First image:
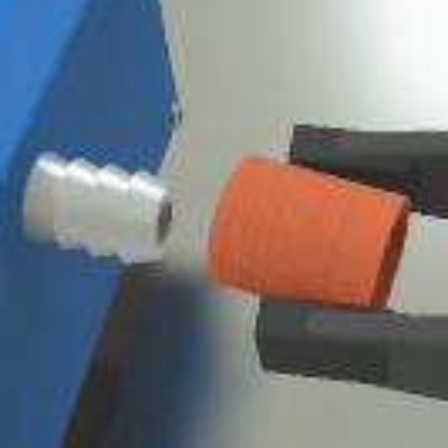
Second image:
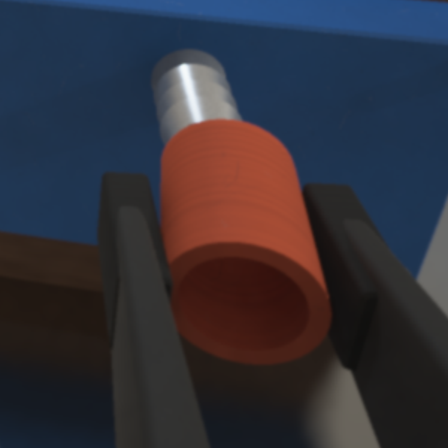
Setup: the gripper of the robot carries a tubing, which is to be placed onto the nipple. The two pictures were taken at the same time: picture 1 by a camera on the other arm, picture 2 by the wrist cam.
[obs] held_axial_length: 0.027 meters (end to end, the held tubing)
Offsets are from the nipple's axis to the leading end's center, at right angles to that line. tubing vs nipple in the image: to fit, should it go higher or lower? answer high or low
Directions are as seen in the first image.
low

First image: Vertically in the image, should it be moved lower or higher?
Lower

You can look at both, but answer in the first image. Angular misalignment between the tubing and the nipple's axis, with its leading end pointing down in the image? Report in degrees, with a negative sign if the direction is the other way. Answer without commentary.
-6

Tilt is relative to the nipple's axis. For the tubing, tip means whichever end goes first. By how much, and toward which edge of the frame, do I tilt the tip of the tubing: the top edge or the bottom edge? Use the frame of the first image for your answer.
6° toward the bottom edge

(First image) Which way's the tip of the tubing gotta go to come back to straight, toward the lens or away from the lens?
Toward

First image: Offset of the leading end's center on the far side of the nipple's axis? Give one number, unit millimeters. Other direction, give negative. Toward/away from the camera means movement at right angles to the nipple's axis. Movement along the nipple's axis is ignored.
-5.0

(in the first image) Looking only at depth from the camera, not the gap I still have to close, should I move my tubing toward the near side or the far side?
Toward the far side.
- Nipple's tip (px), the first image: (164, 223)
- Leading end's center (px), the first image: (233, 217)
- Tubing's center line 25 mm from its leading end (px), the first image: (376, 259)
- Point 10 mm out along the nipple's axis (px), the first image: (219, 234)
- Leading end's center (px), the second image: (226, 170)
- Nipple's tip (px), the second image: (206, 148)
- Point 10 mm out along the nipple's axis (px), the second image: (215, 184)
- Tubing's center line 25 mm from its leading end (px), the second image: (240, 290)
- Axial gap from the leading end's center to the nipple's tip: 12.9 mm
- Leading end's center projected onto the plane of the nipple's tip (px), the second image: (212, 124)
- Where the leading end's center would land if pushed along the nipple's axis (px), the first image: (159, 203)

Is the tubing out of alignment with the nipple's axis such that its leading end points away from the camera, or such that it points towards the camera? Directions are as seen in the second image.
Away

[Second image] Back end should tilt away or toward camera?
away
